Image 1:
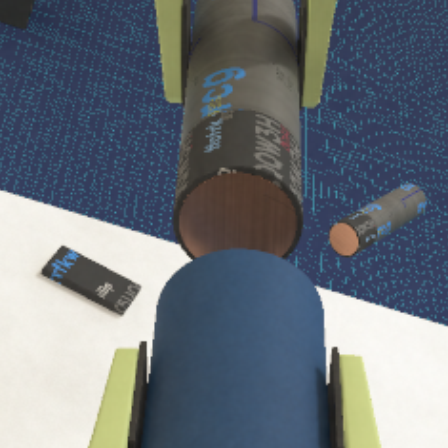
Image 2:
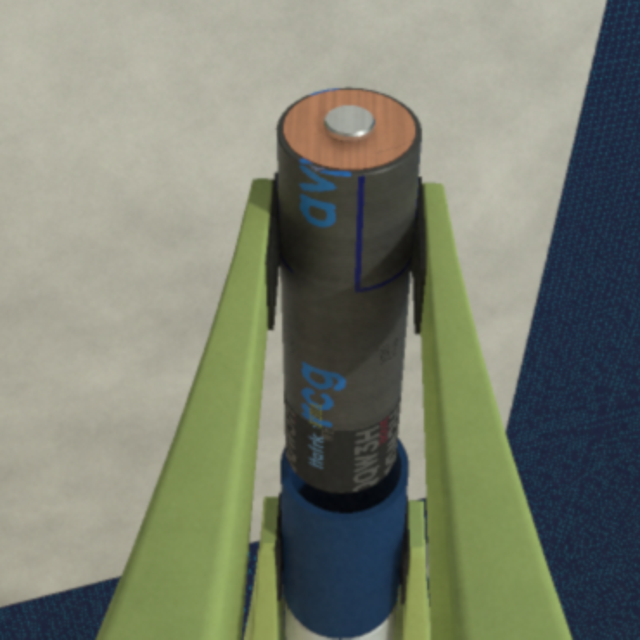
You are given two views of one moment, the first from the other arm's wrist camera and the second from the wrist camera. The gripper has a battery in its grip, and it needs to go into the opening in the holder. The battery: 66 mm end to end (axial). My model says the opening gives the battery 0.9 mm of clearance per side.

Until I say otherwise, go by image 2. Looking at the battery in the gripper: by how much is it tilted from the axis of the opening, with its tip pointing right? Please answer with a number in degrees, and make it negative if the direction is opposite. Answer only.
0
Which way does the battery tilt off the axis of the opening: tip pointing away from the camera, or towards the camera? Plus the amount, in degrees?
0 degrees
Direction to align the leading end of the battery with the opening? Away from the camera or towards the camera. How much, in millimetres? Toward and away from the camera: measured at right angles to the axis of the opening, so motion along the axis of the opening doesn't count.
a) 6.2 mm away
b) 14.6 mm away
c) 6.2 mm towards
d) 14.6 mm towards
a
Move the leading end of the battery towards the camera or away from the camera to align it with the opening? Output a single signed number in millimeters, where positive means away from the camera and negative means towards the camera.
6.2
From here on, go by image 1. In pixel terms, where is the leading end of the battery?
(237, 224)
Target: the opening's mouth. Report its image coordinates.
(239, 318)
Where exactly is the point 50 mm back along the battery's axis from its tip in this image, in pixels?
(243, 58)
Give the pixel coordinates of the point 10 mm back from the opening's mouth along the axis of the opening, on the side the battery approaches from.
(241, 274)
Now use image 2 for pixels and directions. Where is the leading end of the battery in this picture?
(341, 446)
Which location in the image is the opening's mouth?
(344, 464)
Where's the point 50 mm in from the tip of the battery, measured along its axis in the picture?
(347, 217)
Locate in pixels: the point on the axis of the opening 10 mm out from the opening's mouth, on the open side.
(345, 429)
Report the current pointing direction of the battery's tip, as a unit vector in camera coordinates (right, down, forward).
[-0.02, 0.75, 0.67]
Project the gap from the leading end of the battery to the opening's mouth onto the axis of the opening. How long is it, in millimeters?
13.3 mm
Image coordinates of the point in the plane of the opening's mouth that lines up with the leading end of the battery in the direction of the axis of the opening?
(340, 494)
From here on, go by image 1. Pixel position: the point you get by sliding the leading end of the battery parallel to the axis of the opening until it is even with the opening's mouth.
(235, 281)
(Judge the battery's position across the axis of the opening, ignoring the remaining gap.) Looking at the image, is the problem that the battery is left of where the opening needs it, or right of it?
It's left of it.
